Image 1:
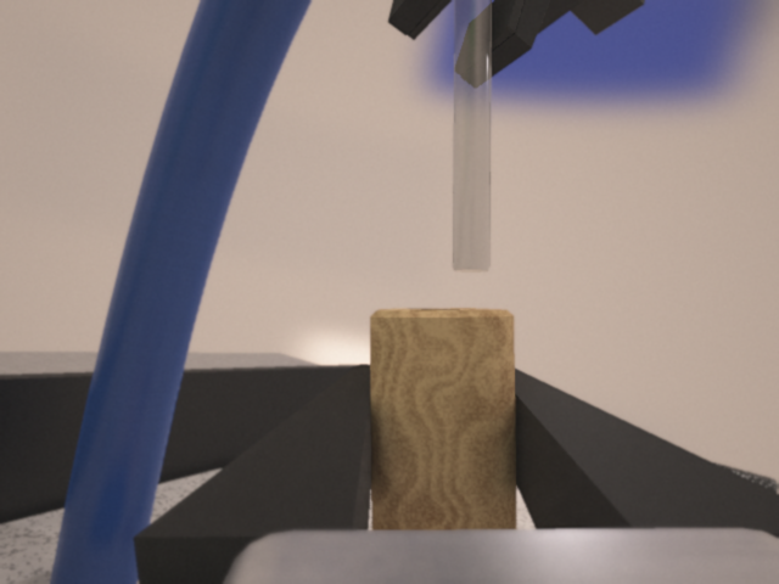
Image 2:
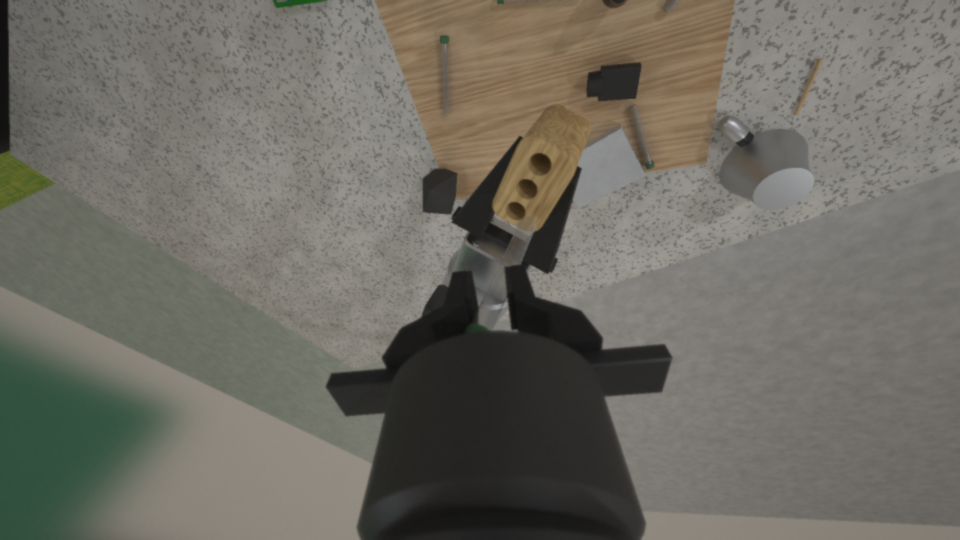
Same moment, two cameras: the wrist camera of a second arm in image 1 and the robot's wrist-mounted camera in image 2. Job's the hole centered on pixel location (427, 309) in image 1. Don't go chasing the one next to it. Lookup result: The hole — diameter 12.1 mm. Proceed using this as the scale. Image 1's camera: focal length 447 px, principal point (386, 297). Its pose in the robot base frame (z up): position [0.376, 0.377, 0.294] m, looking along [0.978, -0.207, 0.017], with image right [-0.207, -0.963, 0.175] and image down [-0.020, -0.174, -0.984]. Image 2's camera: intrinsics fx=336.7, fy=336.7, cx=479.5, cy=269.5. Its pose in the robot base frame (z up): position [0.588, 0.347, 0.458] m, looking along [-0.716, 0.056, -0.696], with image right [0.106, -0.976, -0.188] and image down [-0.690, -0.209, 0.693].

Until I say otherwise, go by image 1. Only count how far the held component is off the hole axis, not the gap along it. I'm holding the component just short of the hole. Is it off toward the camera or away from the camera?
It's off toward the camera.
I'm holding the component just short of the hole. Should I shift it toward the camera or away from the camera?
I should shift it away from the camera.
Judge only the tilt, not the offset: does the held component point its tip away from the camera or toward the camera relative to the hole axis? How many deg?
toward, 1.0 degrees
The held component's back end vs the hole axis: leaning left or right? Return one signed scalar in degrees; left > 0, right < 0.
-1.2
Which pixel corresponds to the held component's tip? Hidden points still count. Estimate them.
(471, 271)
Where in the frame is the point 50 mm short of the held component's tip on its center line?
(472, 65)
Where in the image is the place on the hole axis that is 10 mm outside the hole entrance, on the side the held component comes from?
(427, 271)
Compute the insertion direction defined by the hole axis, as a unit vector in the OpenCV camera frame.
[0.01, 1.00, -0.01]
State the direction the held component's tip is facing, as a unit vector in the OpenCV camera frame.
[-0.01, 1.00, -0.03]
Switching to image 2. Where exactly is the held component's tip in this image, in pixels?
(528, 222)
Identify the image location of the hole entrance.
(526, 189)
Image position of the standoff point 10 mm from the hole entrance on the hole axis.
(521, 197)
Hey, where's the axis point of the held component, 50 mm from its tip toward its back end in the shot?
(502, 280)
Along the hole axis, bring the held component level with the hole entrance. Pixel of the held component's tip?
(532, 213)
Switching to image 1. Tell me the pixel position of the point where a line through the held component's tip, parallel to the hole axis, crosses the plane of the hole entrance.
(471, 309)
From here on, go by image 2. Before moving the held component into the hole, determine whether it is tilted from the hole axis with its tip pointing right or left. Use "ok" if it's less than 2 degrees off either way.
ok
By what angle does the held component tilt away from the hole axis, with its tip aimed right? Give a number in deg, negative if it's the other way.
-1.3
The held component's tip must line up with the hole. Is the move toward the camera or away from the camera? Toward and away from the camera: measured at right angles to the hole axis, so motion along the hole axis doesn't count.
toward
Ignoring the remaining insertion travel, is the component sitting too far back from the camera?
Yes.
